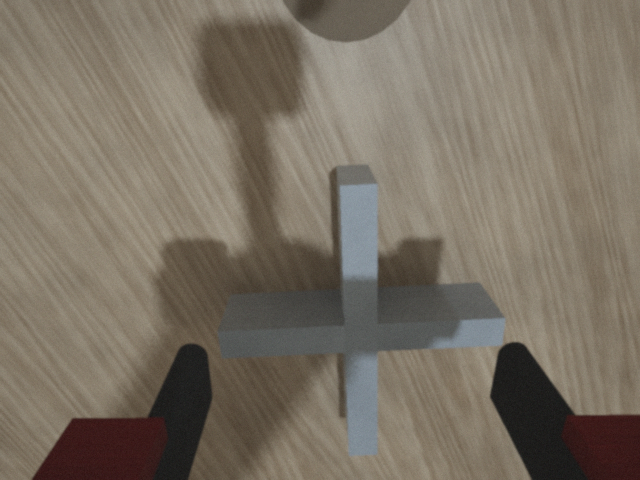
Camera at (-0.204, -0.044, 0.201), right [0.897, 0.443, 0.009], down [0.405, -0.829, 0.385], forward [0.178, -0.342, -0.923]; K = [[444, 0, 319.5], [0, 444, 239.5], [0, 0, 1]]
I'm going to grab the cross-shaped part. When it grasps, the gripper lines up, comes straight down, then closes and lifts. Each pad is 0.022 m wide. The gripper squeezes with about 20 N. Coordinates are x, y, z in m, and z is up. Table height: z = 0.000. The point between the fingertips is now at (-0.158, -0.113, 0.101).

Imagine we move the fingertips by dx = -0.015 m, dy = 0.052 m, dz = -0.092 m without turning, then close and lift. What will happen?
The fingers miss it, and close on air.

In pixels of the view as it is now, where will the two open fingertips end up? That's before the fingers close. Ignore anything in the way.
(268, 128) and (453, 128)

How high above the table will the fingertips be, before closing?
0.009 m

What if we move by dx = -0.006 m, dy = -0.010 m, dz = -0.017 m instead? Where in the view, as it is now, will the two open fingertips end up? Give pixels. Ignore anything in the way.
(194, 354) and (441, 353)

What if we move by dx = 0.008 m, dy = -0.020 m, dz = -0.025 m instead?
(226, 374) and (451, 373)
